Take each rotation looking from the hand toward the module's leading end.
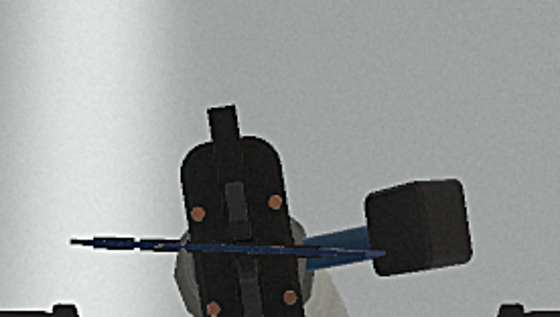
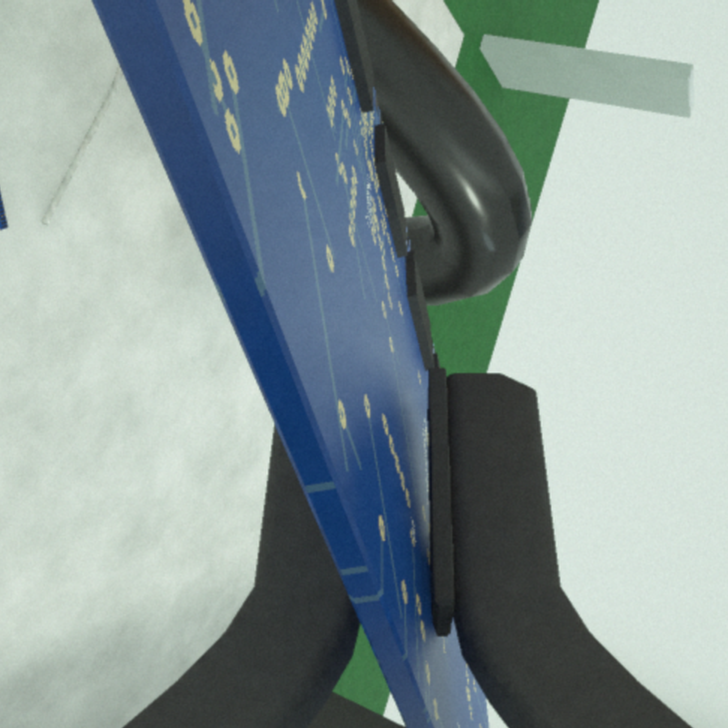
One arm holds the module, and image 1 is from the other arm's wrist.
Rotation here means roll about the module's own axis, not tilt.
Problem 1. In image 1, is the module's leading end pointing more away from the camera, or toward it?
toward
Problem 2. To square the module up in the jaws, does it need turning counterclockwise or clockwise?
clockwise
